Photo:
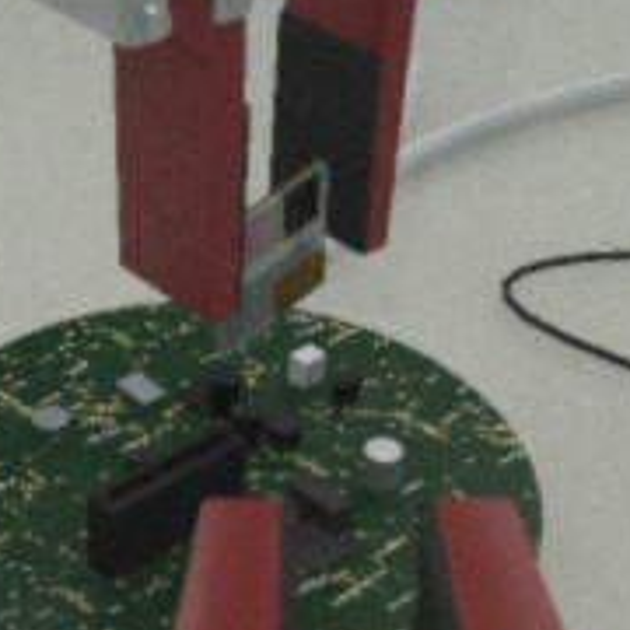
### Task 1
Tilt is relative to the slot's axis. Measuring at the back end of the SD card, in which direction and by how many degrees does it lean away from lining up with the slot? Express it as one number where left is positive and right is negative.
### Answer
+3°
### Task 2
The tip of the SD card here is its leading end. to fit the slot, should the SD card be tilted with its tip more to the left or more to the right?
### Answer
left
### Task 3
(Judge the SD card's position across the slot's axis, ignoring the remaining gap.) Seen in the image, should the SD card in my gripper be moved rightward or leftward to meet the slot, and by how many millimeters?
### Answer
Leftward, 15.5 mm
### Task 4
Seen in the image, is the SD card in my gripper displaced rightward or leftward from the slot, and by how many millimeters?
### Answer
Rightward, 15.5 mm
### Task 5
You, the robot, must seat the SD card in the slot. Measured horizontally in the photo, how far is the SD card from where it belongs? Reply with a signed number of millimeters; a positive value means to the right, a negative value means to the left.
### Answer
+15.5 mm
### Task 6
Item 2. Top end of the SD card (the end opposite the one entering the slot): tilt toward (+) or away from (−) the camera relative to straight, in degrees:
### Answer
21°
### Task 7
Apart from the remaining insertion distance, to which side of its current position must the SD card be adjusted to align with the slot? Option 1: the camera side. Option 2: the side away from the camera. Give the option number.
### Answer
1
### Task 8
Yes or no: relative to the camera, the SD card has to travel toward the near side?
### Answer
Yes
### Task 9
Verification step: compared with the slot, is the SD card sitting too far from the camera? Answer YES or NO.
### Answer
YES
